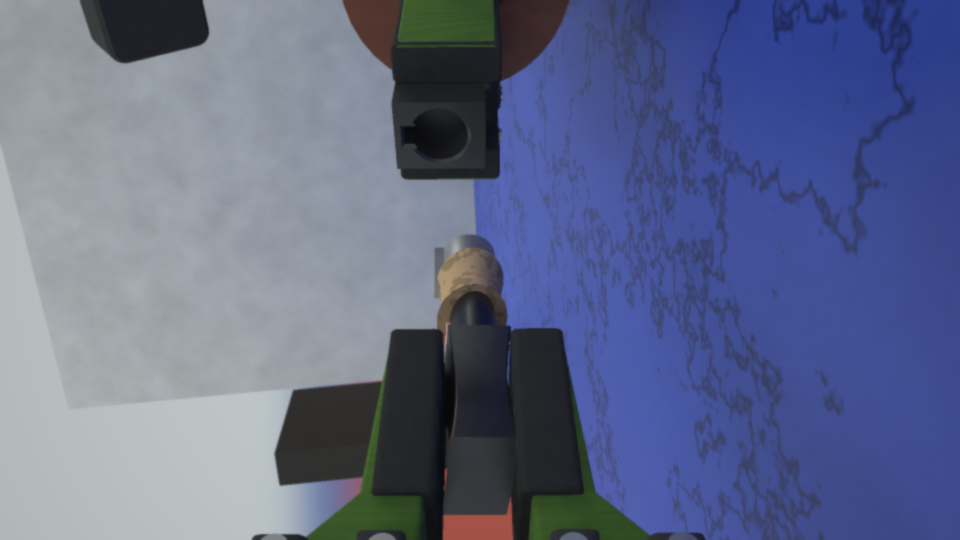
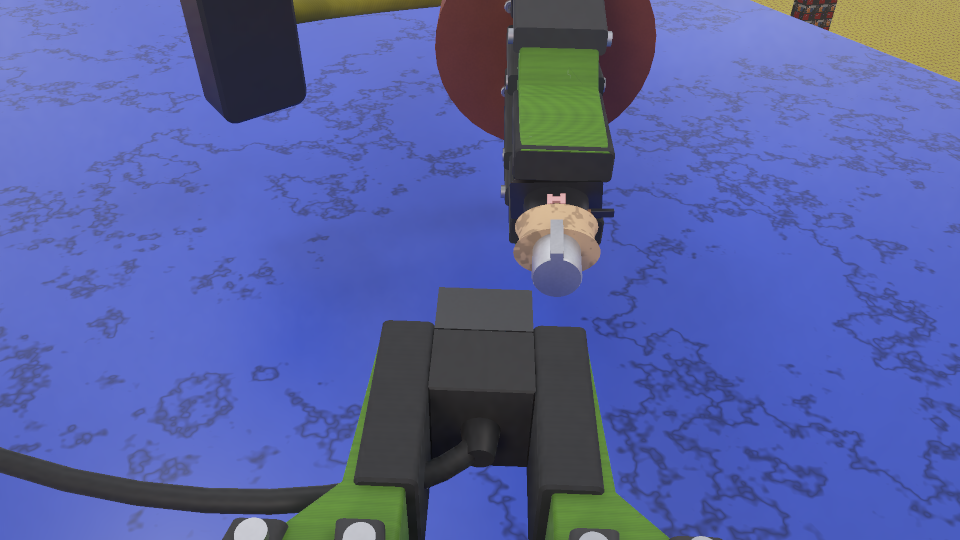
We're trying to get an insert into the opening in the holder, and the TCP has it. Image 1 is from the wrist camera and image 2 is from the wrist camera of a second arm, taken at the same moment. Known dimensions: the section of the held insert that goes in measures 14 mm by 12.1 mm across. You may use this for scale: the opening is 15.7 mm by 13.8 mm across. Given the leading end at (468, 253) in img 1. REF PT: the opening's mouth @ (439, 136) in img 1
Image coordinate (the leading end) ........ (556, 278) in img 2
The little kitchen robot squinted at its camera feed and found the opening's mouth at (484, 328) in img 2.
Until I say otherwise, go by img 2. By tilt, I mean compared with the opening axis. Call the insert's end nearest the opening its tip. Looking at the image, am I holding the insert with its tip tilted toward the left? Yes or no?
Yes
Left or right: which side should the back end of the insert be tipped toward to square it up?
Left
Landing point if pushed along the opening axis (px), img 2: (562, 354)
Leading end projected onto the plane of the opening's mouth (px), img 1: (468, 193)
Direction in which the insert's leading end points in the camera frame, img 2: [-0.09, 0.61, -0.79]
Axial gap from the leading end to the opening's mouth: 24.1 mm
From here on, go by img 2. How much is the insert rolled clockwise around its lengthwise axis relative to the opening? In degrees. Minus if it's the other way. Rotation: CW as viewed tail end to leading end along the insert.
+5
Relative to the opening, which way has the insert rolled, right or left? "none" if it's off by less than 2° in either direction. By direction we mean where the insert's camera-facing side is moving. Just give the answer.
Left
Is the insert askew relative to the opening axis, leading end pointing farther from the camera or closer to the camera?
Closer
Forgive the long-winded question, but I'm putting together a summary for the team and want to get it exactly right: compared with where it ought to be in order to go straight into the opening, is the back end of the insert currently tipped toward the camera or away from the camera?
Away
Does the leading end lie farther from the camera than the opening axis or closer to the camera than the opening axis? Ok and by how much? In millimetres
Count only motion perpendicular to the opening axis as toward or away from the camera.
8.2 mm farther
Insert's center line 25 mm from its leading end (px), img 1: (472, 334)
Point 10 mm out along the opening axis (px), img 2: (485, 295)
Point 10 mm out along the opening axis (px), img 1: (438, 158)
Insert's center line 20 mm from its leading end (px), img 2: (556, 230)
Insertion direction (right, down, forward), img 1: [0.00, -0.64, 0.77]
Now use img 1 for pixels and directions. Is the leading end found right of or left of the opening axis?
Right
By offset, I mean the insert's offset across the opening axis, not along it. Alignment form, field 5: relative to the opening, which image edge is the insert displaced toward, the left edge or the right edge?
Right edge
